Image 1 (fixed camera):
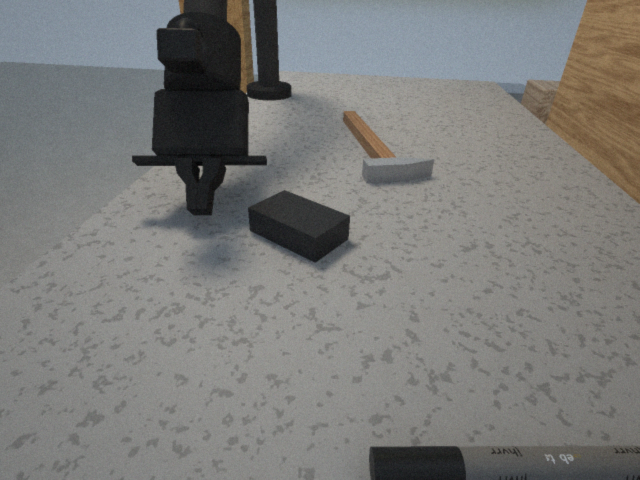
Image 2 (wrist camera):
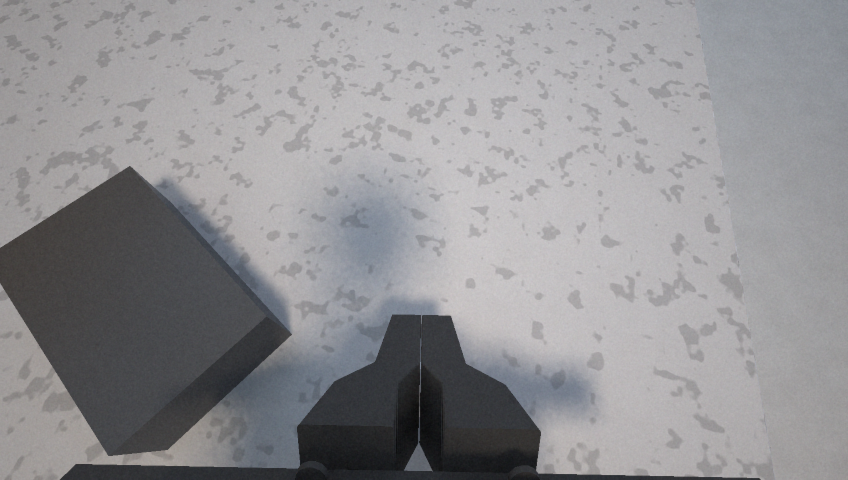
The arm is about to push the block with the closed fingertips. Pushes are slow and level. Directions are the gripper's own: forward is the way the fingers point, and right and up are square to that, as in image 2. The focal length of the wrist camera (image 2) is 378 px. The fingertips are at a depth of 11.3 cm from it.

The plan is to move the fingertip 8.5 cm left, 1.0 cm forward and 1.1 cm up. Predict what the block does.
It slides along with almost no turn.

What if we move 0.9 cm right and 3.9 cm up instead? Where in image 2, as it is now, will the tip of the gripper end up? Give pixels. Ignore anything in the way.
(458, 225)

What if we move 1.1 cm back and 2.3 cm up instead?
(422, 295)

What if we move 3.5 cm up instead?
(423, 236)
